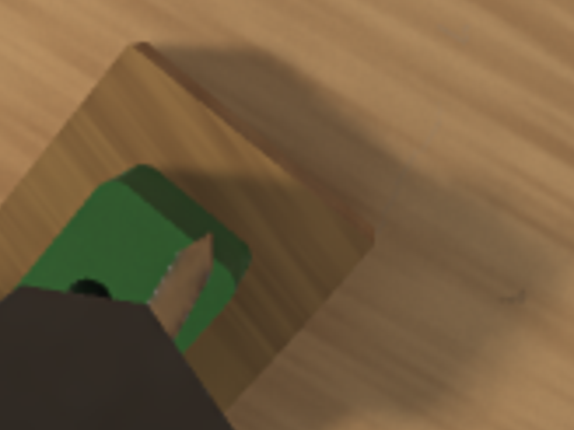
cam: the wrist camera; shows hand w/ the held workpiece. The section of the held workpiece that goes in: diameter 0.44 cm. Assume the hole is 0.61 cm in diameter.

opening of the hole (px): [88, 303]
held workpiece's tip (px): [211, 235]
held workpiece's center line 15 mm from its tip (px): [168, 308]
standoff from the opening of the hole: 2.1 mm
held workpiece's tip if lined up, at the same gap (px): [83, 307]
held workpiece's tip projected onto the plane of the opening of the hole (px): [213, 232]
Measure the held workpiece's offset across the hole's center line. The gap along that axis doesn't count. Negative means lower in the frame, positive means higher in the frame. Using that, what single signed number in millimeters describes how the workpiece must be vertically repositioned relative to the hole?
-9.4 mm
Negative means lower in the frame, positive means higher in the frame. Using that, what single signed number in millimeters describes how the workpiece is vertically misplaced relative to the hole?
+9.4 mm
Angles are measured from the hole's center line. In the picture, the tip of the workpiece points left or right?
right
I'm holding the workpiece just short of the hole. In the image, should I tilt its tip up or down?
Down
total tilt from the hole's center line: 23 degrees
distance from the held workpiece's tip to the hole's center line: 17.7 mm
